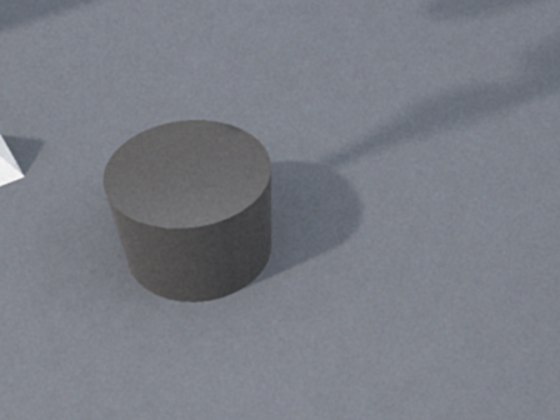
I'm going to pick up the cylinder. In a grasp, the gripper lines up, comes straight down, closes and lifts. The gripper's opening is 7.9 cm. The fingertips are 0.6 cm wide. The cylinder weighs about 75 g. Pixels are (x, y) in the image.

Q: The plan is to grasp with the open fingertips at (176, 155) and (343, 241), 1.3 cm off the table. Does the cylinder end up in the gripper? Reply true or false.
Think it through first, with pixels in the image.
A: Way in: clear.
The fingers overlap it by 2.3 cm from their tips.
They only catch its edge, so the first finger pushes it aside.
Answer: false
